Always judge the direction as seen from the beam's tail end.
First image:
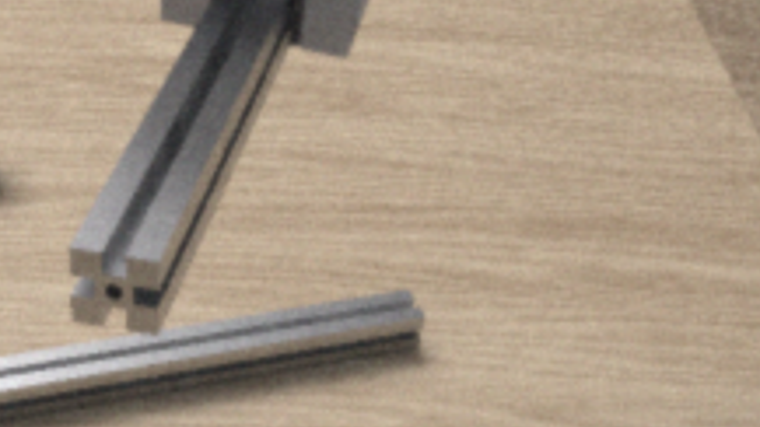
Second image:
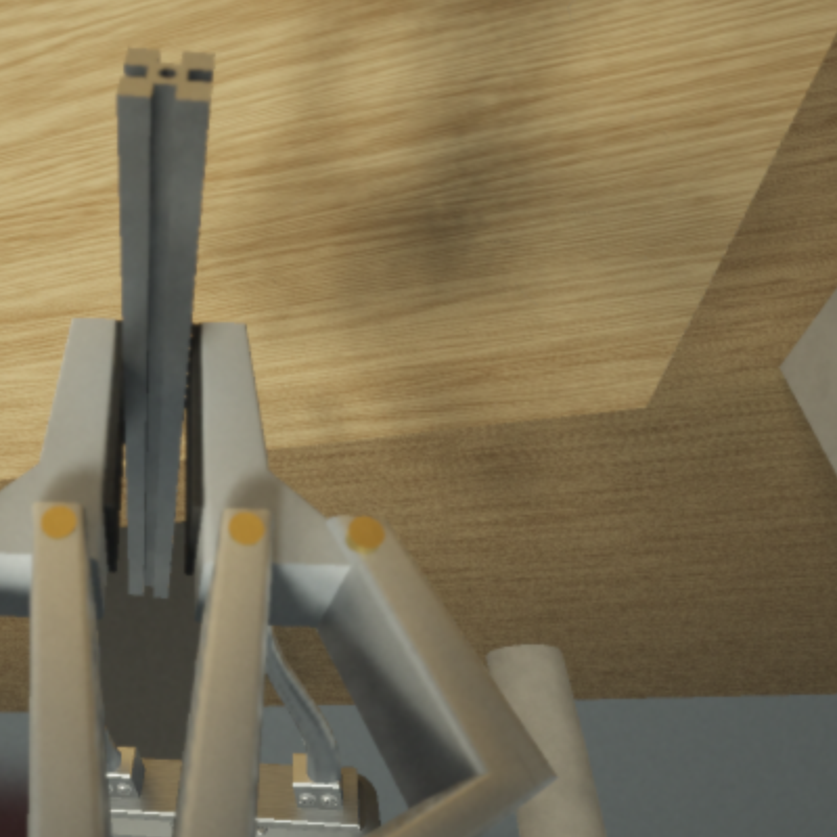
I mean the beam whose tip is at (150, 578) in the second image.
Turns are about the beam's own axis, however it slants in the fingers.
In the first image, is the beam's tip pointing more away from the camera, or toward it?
toward

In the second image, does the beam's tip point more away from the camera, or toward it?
away

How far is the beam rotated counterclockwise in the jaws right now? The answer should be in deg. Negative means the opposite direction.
-4
